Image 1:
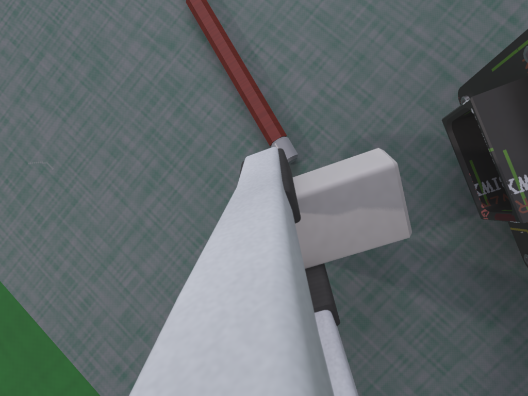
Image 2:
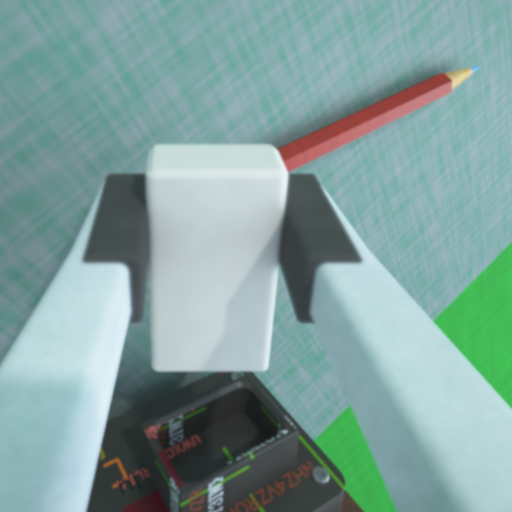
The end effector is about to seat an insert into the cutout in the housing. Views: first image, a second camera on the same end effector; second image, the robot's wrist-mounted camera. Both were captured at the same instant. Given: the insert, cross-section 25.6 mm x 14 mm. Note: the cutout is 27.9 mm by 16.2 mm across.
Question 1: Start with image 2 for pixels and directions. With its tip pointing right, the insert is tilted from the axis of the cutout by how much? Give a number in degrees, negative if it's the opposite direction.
-1.2

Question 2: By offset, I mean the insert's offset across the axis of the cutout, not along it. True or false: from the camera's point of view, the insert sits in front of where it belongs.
False

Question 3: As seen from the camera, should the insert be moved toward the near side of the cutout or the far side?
near

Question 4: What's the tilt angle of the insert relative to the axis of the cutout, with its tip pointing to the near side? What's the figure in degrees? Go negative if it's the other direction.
-0.1

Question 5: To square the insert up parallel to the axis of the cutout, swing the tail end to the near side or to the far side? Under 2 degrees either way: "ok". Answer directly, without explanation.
ok

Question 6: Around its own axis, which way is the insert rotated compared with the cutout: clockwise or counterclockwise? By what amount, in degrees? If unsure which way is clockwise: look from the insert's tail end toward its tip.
Clockwise, 28.7 degrees

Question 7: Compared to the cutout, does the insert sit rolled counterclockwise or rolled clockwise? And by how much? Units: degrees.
Clockwise, 28.7 degrees

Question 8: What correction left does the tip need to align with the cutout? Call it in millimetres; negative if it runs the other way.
-2.6

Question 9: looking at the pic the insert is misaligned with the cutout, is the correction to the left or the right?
to the right

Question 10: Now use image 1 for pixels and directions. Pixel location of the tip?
[397, 191]

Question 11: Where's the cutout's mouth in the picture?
[476, 164]

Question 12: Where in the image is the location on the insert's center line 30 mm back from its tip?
[300, 222]

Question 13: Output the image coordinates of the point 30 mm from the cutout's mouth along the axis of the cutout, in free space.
[367, 201]

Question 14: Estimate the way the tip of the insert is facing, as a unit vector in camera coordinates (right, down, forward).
[0.94, -0.32, -0.15]

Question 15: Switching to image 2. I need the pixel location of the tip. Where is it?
[208, 351]

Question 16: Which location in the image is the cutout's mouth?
[218, 427]

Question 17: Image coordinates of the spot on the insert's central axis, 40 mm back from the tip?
[213, 198]

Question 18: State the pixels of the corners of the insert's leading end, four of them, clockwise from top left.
[158, 333], [255, 333], [262, 371], [157, 371]

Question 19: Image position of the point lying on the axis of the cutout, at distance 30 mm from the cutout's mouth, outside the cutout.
[220, 331]

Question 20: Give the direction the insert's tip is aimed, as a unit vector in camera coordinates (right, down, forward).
[0.00, 0.90, 0.43]

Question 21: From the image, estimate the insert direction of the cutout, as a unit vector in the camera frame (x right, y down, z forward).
[0.02, 0.90, 0.43]

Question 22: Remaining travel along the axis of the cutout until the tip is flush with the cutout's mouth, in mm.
20.4 mm

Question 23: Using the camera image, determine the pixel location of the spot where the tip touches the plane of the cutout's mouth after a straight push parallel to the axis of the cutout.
[208, 413]

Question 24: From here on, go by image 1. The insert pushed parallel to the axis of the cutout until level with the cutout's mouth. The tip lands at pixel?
[468, 167]
